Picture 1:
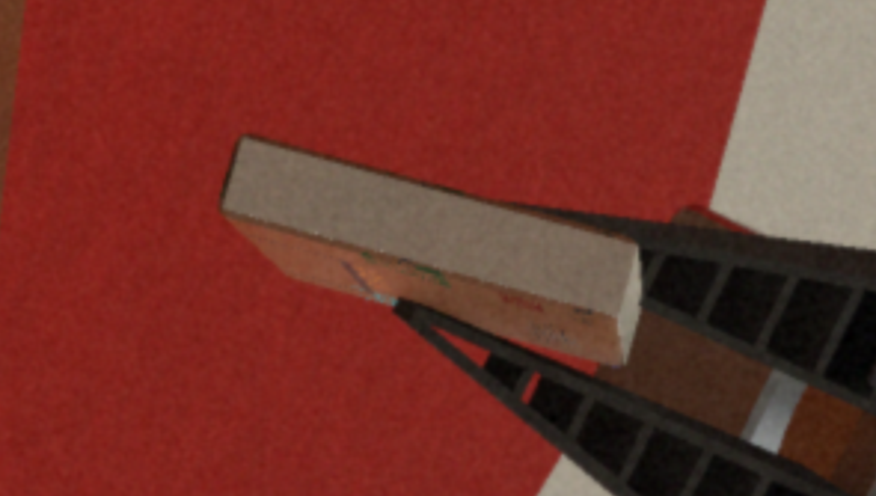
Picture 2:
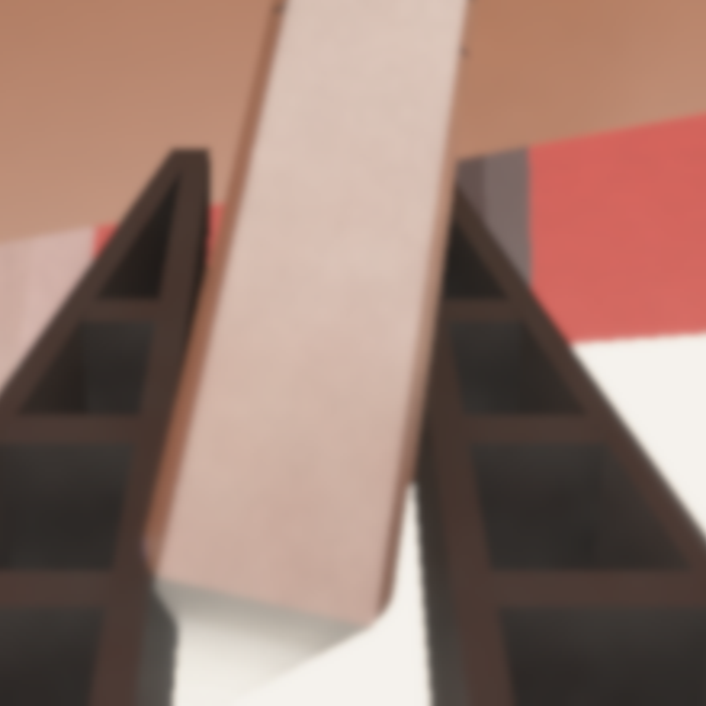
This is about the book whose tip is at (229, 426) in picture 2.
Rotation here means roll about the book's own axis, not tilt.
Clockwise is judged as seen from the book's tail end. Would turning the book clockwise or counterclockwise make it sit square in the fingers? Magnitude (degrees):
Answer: counterclockwise, 11°
